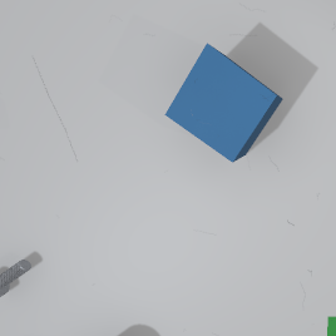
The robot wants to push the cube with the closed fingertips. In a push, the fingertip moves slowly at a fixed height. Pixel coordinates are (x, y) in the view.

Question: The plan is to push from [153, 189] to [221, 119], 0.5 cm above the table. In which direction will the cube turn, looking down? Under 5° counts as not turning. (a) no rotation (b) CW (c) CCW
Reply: a
